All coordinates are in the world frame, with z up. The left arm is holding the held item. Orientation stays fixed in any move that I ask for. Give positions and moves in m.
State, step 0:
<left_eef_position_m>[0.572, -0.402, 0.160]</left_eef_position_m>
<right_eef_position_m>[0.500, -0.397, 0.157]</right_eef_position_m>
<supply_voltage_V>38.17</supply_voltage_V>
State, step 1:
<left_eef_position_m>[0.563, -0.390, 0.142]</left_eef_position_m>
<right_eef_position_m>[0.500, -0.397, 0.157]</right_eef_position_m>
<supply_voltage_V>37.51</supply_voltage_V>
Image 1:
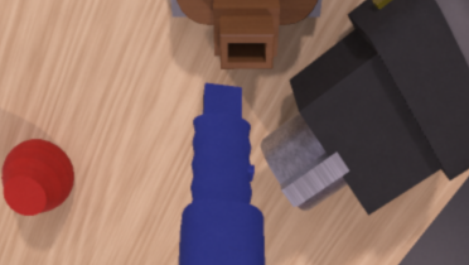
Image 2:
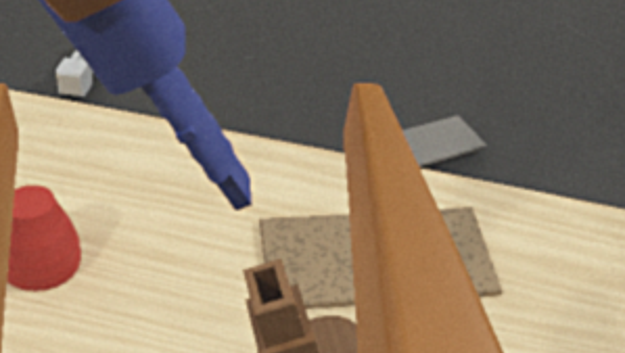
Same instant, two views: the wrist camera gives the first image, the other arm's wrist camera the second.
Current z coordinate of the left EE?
0.142 m
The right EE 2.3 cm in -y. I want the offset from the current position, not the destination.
[0.000, -0.023, 0.000]
